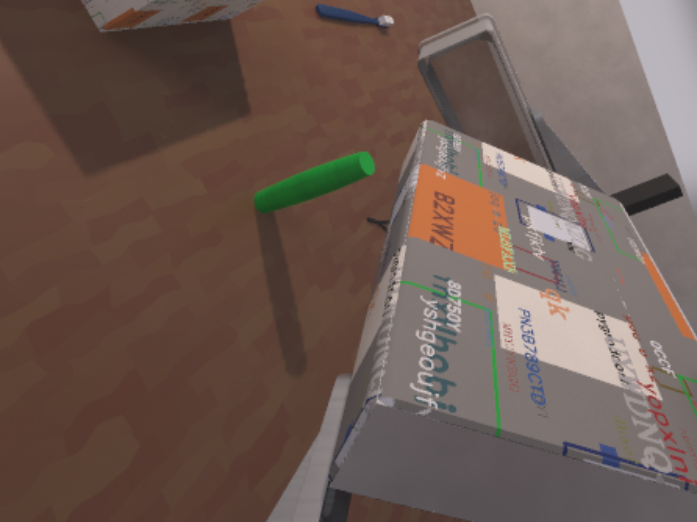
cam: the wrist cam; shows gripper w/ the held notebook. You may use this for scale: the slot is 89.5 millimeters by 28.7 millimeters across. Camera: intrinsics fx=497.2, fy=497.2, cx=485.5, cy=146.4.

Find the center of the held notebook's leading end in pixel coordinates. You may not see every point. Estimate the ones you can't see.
x=514, y=185

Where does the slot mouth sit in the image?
x=499, y=145

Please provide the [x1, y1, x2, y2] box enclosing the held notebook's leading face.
[401, 118, 620, 244]

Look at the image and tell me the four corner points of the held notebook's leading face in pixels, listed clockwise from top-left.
x=424, y=118, x=620, y=202, x=592, y=244, x=401, y=168

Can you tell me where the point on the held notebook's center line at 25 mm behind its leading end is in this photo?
x=521, y=221

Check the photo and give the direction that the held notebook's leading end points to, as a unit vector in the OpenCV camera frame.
[-0.05, -0.41, 0.91]

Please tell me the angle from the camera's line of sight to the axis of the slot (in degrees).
24.8

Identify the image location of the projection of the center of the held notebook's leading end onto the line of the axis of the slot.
x=504, y=171

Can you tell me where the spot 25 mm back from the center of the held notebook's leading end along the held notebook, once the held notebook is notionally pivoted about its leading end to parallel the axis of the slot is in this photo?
x=521, y=221

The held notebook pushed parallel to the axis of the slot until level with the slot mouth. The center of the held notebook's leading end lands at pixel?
x=508, y=158

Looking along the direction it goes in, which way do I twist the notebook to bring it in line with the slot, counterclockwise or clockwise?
Twist it 40.7° clockwise.

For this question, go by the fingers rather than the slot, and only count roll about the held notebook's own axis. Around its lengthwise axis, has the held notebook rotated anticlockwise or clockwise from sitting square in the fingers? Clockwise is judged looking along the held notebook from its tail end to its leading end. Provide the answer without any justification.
Clockwise

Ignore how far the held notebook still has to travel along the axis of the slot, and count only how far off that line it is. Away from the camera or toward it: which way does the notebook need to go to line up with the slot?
toward

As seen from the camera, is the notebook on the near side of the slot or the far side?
far

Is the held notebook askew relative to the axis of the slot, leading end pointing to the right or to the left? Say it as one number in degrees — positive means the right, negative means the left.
0.0
